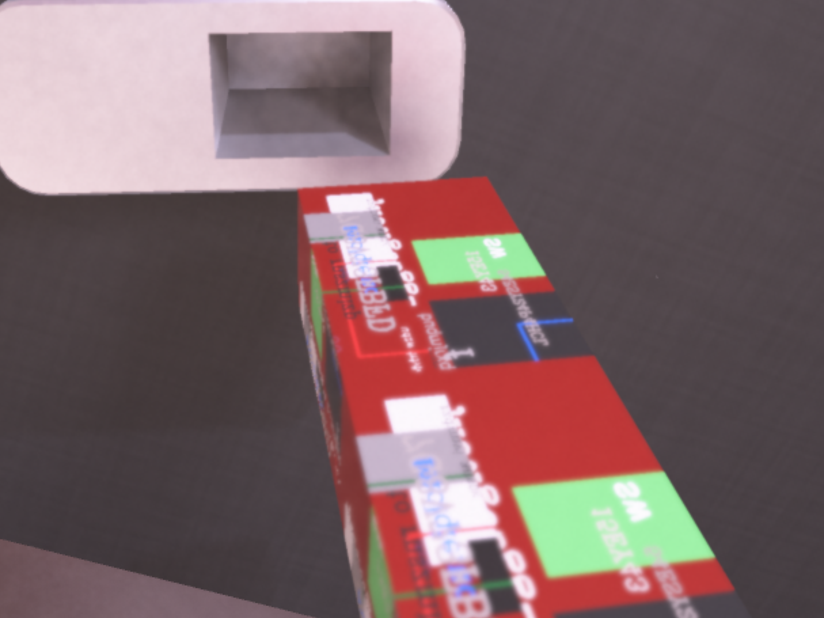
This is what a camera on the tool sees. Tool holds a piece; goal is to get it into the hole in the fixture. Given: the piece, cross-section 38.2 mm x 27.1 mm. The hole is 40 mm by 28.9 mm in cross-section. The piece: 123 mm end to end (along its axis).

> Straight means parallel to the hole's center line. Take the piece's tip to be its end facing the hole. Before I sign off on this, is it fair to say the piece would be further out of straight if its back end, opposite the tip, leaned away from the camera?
Yes

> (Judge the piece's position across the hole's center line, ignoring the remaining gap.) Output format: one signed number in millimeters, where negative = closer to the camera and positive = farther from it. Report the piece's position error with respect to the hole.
25

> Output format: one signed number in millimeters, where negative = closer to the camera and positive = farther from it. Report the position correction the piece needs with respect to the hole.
-25

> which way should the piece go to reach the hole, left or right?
left

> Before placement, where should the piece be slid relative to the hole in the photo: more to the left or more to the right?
It should be slid more to the left.

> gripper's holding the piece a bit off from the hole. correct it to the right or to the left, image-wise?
to the left

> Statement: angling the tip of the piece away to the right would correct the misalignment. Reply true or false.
true

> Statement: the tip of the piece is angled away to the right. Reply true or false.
false
